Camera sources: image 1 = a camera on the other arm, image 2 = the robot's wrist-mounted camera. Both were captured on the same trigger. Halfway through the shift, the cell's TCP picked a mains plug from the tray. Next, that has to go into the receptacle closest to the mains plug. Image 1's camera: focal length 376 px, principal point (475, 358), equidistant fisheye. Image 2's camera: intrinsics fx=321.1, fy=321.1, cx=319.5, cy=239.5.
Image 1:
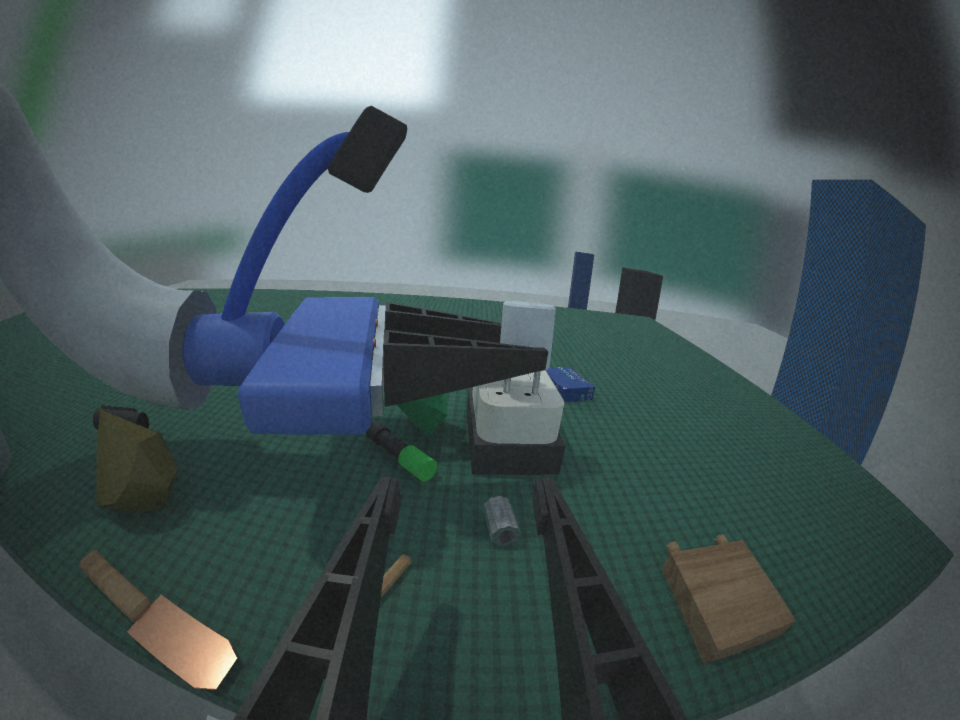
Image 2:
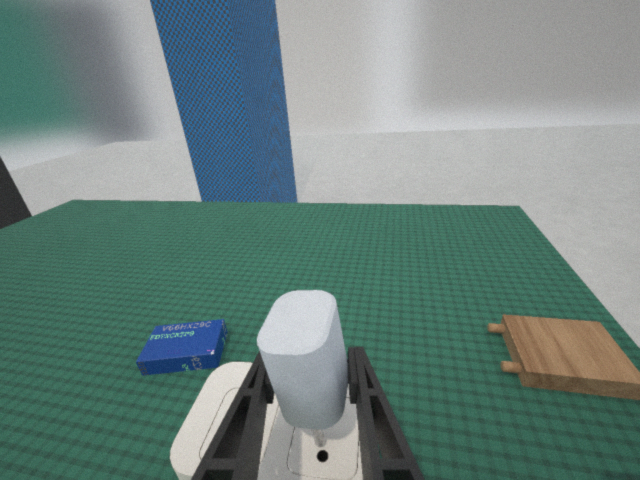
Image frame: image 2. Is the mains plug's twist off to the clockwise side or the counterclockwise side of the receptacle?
clockwise
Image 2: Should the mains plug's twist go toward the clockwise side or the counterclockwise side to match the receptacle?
counterclockwise
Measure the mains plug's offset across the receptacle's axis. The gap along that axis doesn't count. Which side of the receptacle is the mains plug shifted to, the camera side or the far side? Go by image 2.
The far side, 4.9 mm.
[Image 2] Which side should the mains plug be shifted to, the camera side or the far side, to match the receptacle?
The camera side, 4.9 mm.
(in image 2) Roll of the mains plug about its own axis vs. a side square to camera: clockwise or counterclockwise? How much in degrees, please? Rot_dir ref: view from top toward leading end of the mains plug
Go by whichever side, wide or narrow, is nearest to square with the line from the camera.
25 deg clockwise
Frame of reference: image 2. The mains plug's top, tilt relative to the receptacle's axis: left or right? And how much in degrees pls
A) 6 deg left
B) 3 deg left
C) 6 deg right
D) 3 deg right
A
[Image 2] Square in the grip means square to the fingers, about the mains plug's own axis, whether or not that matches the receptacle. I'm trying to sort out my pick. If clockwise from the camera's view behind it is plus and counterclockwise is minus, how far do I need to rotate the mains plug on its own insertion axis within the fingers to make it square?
-12°
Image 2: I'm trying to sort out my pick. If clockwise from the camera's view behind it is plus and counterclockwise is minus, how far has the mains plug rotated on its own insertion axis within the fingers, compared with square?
12°
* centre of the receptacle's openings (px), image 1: (513, 393)
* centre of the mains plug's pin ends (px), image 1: (520, 392)
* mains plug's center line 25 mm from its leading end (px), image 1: (524, 356)
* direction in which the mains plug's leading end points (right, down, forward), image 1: [-0.07, 0.97, 0.24]
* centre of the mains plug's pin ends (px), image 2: (325, 420)
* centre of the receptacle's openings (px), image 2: (325, 432)
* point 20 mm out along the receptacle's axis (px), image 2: (322, 401)
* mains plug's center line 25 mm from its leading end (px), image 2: (314, 381)
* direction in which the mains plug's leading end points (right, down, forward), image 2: [0.17, 0.88, 0.45]
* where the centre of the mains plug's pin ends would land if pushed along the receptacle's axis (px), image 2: (325, 420)
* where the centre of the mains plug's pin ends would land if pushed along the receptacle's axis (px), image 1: (520, 393)
